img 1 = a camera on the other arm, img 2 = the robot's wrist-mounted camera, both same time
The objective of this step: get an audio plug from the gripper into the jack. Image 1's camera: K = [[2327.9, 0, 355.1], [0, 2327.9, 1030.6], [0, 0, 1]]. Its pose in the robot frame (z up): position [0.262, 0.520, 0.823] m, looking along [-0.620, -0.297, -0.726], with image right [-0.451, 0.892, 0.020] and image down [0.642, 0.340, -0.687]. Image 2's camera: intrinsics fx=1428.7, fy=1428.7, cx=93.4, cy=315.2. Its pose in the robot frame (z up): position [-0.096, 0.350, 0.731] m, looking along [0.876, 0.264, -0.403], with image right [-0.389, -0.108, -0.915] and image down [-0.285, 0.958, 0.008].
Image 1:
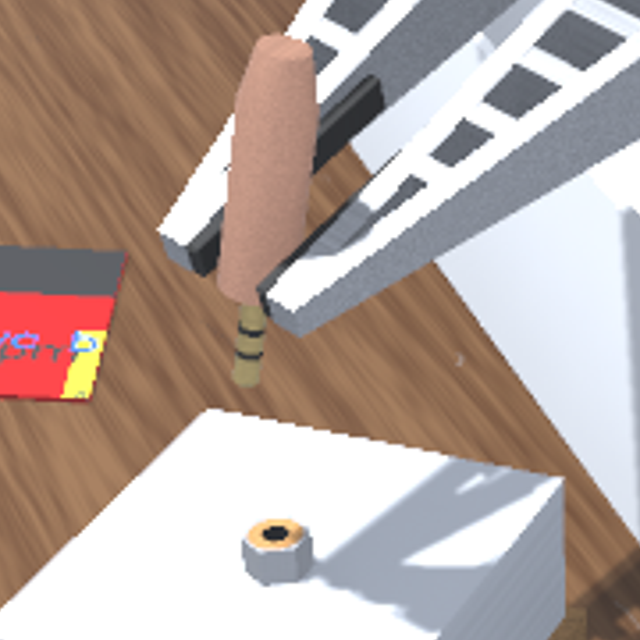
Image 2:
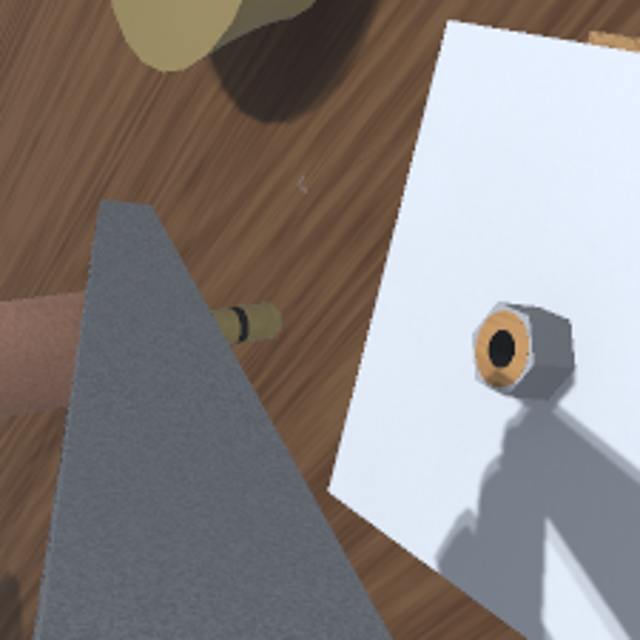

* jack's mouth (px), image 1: [275, 534]
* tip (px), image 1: [245, 382]
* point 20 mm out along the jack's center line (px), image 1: [261, 406]
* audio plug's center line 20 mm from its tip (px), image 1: [261, 242]
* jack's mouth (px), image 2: [501, 349]
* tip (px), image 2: [275, 319]
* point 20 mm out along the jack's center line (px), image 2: [343, 333]
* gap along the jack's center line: 26 mm
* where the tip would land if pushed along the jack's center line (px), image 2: [477, 340]
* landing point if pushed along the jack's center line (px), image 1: [264, 548]
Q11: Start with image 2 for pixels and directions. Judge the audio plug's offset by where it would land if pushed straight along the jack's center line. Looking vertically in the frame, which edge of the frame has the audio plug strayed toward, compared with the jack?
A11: The top edge
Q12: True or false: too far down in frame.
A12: False
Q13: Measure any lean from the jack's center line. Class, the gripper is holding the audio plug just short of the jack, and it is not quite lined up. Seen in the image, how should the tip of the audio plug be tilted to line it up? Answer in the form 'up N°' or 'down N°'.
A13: down 12.0°
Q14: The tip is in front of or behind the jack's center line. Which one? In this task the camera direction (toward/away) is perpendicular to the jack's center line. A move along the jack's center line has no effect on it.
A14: behind
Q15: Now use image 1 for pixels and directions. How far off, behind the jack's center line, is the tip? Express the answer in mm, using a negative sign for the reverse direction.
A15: -3
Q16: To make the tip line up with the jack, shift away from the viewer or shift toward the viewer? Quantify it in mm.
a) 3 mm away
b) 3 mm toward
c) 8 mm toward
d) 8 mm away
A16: a
